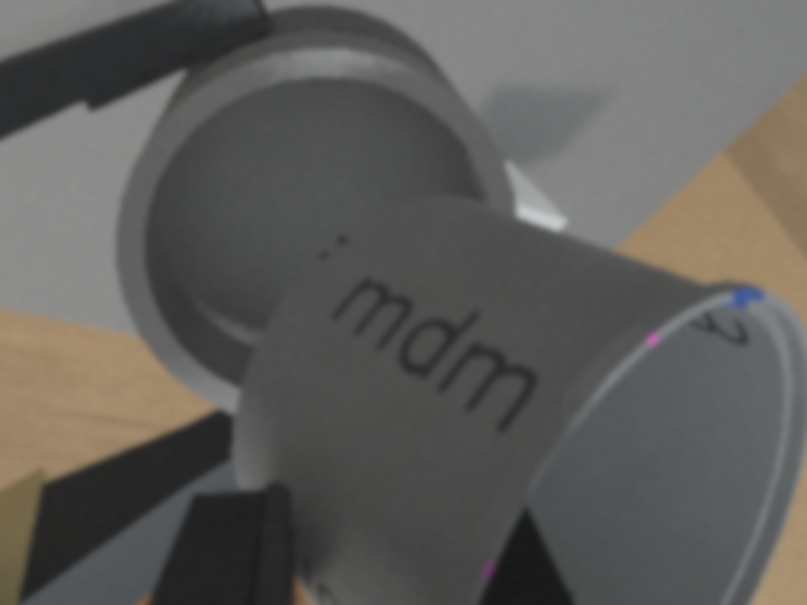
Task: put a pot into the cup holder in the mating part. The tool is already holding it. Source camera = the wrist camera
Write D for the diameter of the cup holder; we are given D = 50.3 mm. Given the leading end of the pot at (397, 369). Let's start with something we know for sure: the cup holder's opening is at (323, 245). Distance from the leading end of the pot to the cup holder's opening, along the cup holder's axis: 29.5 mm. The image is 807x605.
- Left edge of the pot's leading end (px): (236, 475)
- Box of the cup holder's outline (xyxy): [144, 76, 493, 403]
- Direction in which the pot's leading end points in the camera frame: [-0.67, -0.25, 0.70]
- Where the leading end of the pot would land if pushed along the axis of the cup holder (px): (376, 271)
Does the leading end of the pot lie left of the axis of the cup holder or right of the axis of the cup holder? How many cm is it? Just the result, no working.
Right, 0.70 cm
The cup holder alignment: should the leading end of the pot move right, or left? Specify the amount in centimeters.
Left, 0.70 cm
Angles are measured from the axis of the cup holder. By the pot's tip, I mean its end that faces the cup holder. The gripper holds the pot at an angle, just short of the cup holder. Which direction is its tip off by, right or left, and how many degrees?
Left, 32 degrees
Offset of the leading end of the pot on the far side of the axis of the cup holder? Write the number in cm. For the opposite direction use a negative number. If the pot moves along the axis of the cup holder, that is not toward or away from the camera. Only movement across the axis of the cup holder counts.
0.54
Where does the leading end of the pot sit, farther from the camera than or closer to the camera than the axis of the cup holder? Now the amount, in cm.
Farther, 0.54 cm
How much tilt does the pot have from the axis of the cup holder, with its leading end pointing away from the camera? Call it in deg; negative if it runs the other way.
-12
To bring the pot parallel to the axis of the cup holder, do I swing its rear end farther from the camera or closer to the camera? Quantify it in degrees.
Closer, 12°
